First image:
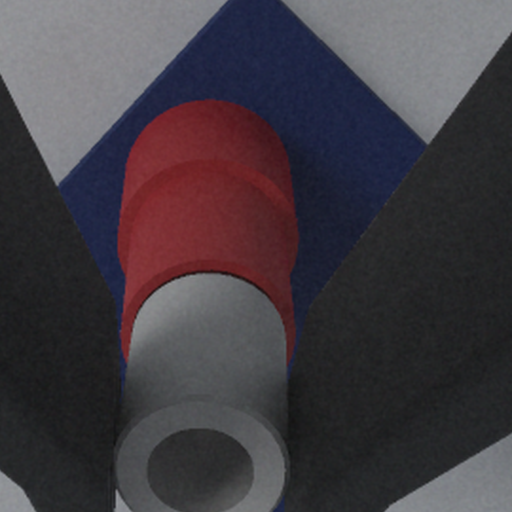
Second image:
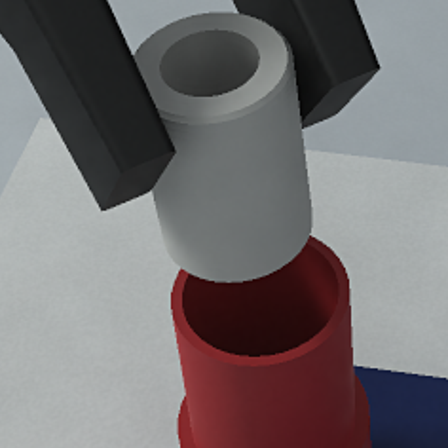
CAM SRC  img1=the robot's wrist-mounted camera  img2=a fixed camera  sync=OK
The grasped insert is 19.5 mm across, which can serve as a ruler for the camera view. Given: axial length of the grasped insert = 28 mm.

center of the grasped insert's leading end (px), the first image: (208, 343)
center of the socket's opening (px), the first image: (207, 338)
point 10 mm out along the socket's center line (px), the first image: (207, 378)
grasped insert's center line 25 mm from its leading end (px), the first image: (201, 455)
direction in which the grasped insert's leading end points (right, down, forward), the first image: [0.09, -0.60, 0.80]
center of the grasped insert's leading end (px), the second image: (237, 223)
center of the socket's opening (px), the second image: (260, 293)
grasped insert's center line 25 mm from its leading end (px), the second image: (213, 83)
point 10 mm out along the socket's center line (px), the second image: (255, 242)
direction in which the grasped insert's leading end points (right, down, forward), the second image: [0.04, 0.74, 0.67]
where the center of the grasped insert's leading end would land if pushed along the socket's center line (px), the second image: (243, 269)
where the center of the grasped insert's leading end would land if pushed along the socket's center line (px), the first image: (208, 307)
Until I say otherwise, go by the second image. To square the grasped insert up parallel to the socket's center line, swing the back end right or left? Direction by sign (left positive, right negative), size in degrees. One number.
-2
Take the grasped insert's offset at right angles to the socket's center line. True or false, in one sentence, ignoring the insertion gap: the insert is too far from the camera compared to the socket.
True, it is too far from the camera.
